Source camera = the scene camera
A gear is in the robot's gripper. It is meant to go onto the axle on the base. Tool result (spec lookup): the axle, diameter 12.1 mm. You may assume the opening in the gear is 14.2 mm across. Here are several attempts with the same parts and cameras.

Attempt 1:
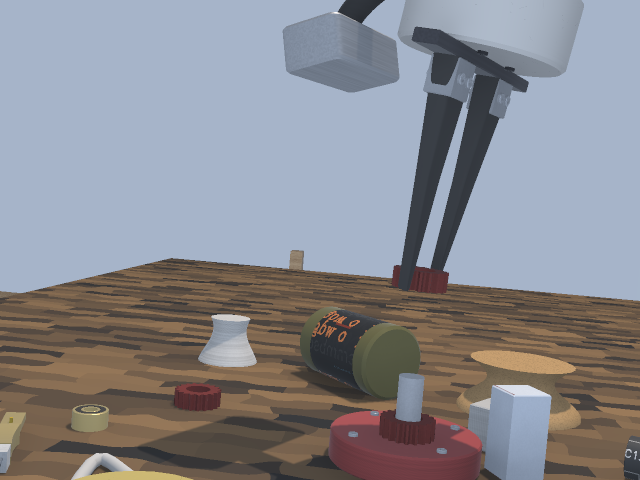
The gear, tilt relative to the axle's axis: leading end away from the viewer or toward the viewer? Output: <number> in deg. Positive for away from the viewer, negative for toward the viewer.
+1
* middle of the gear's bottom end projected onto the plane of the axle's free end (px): (411, 373)
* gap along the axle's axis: 42.1 mm

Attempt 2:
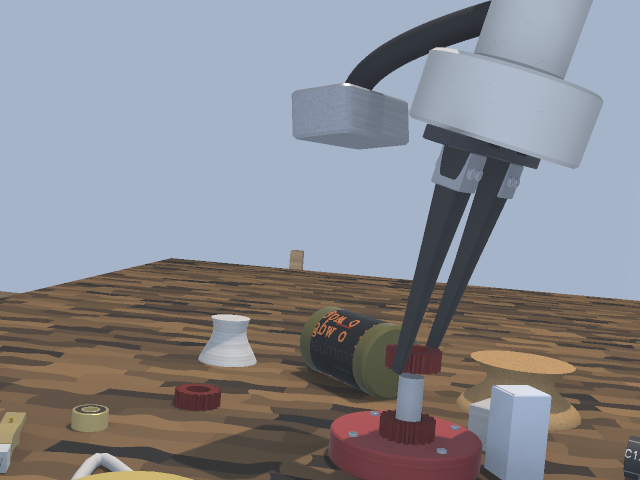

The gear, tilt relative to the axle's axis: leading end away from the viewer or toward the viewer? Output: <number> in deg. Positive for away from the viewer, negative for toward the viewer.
0
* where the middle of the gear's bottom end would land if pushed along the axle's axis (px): (411, 376)
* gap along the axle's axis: 4.0 mm

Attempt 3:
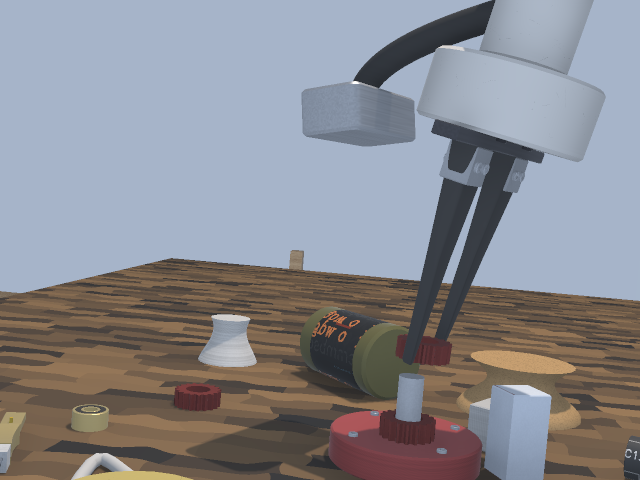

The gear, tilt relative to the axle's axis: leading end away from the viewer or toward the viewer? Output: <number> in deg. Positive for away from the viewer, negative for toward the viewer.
+1
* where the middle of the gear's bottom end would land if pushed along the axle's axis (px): (421, 372)
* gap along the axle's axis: 7.1 mm

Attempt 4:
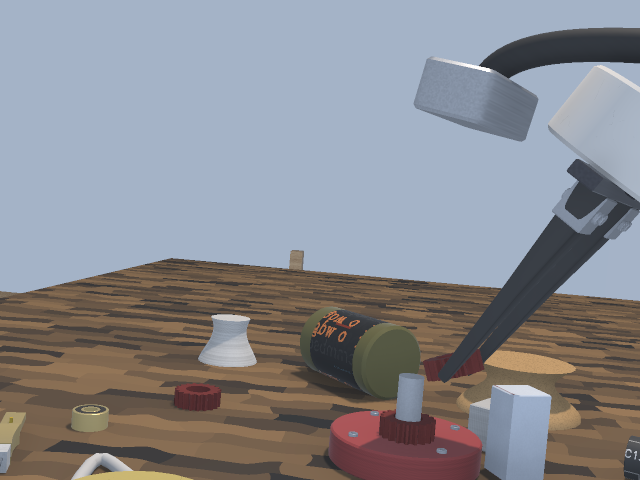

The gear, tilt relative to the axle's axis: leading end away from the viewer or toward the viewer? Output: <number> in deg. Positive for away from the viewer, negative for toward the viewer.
-6
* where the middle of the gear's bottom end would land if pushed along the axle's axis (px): (454, 385)
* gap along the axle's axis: 5.1 mm

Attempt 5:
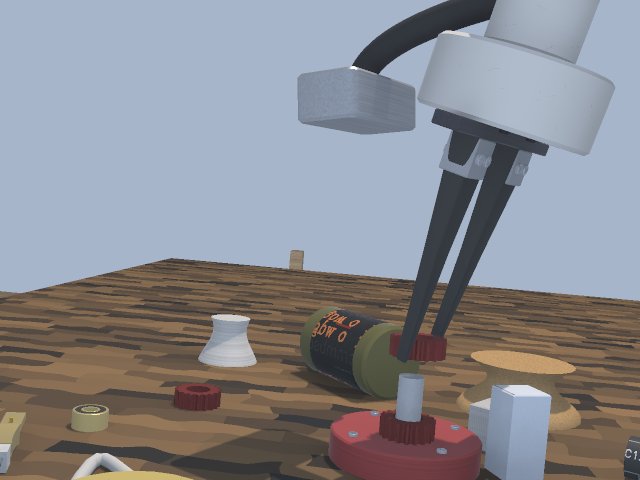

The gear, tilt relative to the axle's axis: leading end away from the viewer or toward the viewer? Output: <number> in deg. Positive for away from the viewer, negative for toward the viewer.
-1
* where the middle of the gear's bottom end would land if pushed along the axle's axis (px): (415, 377)
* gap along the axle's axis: 10.6 mm

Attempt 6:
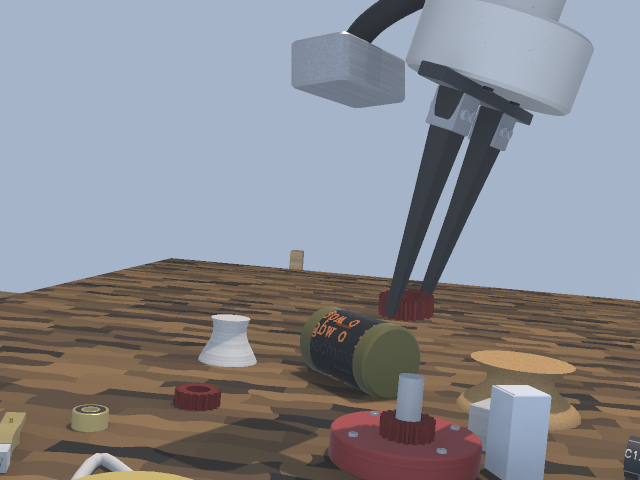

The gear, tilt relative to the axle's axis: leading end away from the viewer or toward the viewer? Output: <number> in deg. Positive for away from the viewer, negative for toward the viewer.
+8
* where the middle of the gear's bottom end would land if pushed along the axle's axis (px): (400, 371)
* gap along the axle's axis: 28.9 mm

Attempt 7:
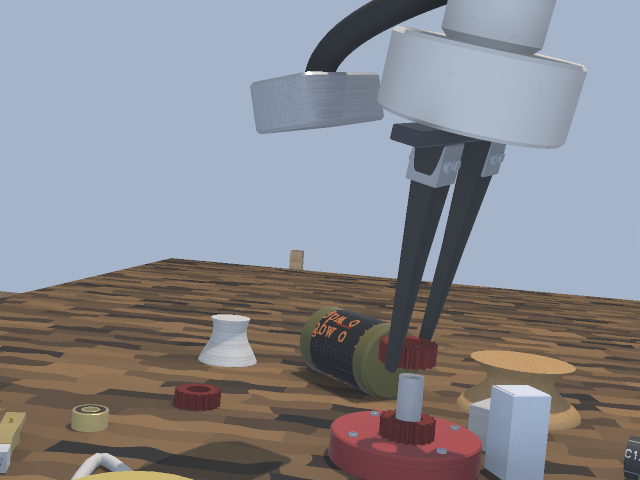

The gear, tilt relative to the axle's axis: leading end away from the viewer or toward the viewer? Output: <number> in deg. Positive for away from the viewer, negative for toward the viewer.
+4
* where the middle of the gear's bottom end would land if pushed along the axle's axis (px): (404, 381)
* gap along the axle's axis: 9.6 mm

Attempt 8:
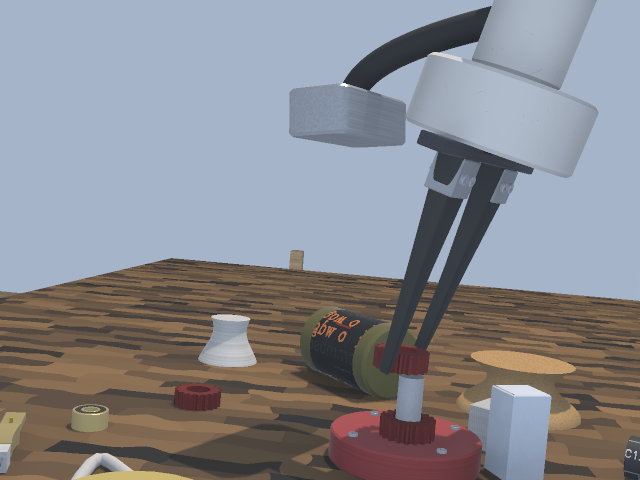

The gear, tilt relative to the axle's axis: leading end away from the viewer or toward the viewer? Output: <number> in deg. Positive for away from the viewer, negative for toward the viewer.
+1
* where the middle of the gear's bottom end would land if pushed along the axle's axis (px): (399, 373)
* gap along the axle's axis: 2.6 mm
